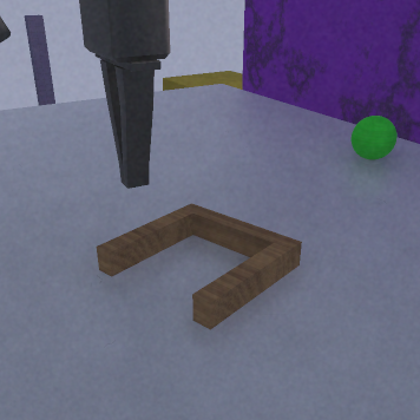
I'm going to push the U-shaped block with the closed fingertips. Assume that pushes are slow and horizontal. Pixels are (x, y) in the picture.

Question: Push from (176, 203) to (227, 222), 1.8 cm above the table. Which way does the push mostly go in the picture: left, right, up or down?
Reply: right

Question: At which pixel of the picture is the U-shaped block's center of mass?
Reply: (210, 249)

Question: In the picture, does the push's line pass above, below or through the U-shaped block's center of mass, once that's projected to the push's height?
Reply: Above it

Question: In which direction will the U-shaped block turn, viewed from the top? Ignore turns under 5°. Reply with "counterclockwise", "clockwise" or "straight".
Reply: clockwise
